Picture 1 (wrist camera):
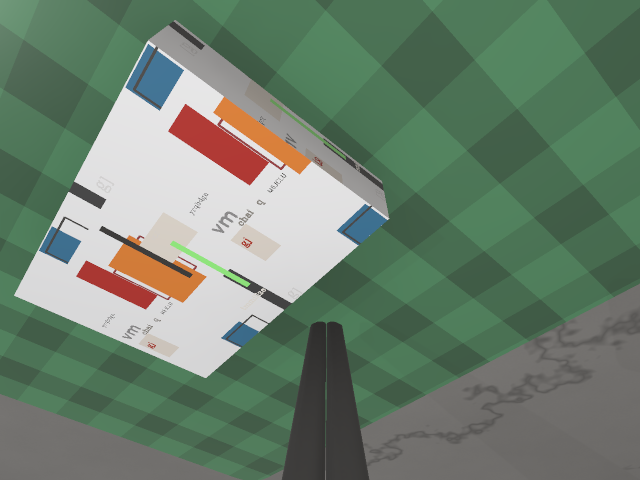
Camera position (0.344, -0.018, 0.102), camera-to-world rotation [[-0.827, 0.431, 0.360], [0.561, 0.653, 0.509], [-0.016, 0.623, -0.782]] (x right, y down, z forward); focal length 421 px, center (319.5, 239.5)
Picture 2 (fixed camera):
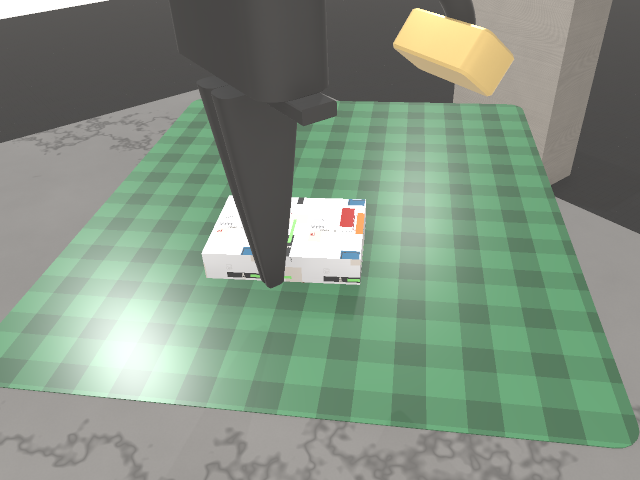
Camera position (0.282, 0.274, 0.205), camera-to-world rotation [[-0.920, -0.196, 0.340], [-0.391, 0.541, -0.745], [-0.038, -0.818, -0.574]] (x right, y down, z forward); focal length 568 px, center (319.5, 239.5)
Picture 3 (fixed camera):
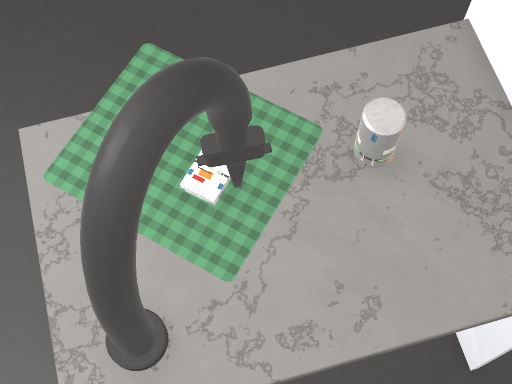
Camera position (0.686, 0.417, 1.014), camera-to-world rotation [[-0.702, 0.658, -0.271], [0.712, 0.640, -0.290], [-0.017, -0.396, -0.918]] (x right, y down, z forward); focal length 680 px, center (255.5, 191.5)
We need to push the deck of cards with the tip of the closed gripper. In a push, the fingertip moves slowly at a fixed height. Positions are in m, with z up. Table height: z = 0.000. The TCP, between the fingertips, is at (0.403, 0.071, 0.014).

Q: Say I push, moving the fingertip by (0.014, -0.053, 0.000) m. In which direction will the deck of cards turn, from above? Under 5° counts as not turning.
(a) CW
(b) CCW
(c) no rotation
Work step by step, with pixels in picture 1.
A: The push goes from (326, 329) to (175, 240).
In picture 1, it goes mostly left.
The center of mass is at (194, 239). Projected to the push's height, it's at (189, 250).
The push's line passes through the center of mass.
Pushing left, through the center of mass, slides it with almost no turn.
Answer: c
